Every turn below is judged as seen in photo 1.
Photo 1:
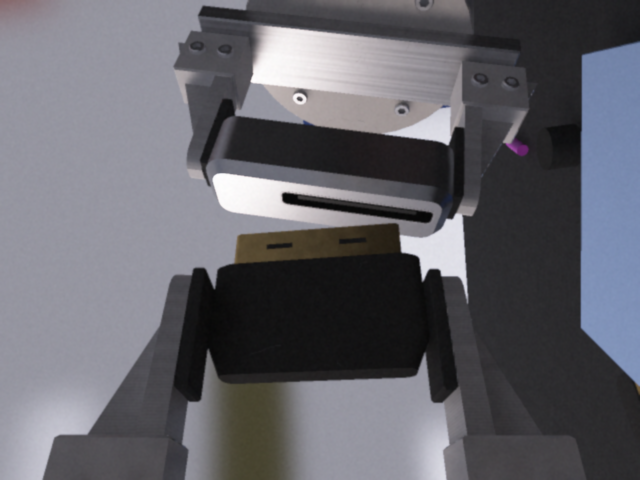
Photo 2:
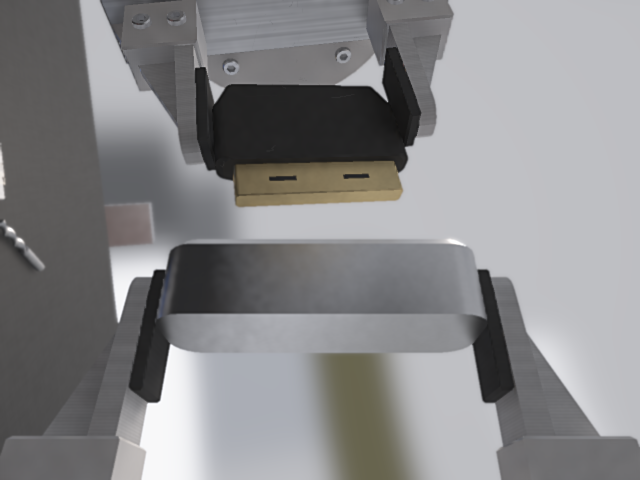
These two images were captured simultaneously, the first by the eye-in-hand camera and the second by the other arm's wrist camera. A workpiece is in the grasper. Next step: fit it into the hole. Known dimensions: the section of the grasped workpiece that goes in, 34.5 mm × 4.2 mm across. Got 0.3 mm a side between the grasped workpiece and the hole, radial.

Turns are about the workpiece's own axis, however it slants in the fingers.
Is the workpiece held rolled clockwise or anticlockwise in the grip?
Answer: anticlockwise
